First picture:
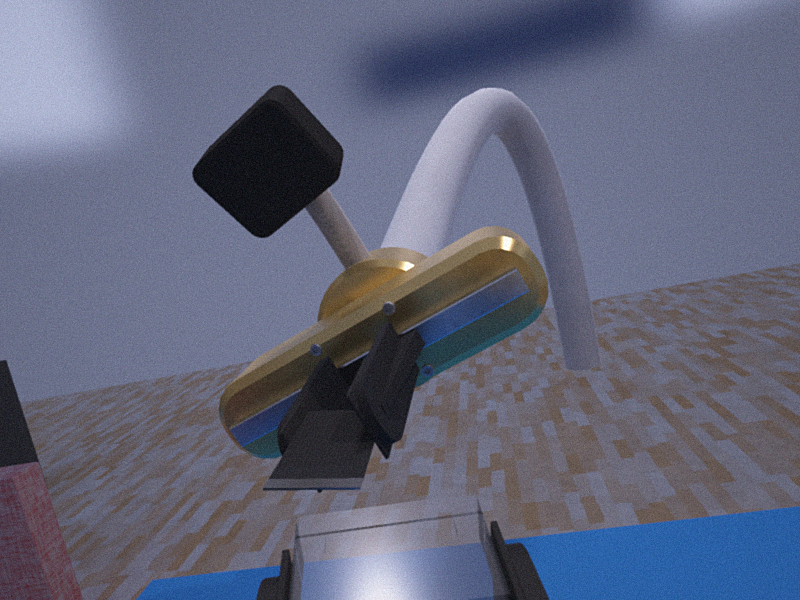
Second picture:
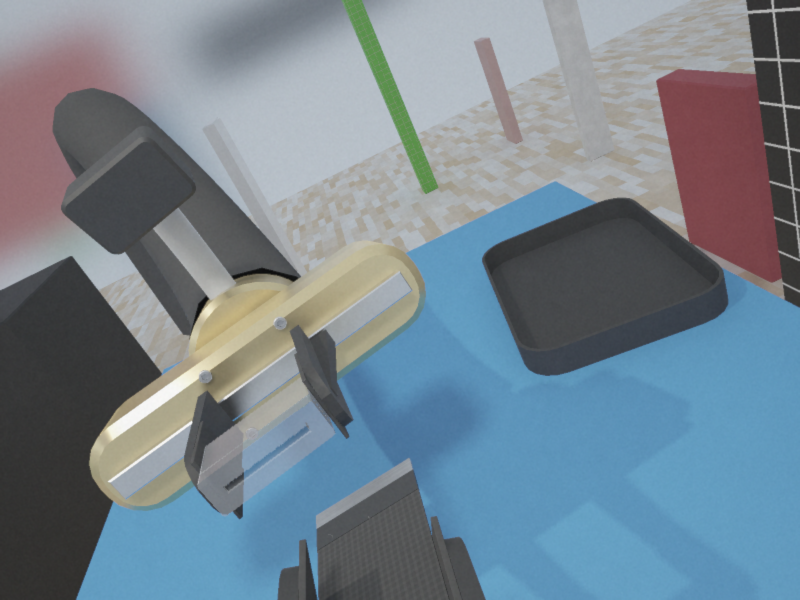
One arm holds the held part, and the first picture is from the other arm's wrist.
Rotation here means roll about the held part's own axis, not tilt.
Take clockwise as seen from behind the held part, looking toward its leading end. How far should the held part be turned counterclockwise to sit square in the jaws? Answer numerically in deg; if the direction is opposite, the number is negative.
-27

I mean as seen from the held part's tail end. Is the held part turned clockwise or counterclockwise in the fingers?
counterclockwise

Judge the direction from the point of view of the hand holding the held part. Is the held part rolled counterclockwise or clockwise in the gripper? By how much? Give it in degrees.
counterclockwise, 27°

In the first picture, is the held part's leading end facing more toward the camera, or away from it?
toward
